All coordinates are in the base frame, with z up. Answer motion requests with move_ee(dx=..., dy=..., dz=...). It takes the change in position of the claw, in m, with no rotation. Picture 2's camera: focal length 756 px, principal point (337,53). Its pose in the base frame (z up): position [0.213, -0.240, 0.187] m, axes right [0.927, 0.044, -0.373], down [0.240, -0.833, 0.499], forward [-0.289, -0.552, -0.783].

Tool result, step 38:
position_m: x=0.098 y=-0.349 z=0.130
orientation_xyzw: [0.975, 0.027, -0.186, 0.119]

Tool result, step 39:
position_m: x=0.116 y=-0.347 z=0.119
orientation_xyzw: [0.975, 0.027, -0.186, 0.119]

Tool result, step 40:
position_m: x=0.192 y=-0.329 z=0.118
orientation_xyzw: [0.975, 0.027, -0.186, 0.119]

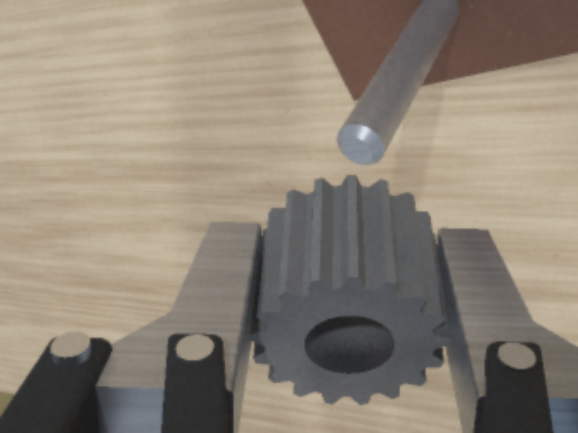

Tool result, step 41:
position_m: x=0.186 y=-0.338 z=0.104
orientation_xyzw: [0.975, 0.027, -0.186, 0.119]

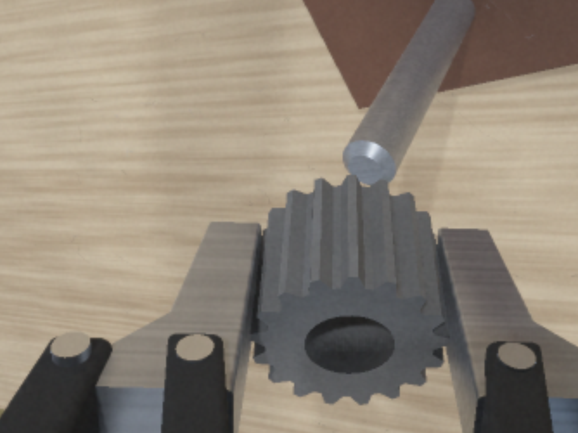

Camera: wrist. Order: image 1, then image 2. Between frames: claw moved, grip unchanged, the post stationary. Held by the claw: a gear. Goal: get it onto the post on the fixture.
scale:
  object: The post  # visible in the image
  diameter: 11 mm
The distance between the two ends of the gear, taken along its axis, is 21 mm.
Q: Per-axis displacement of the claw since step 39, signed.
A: x=0.070 y=0.009 z=-0.015
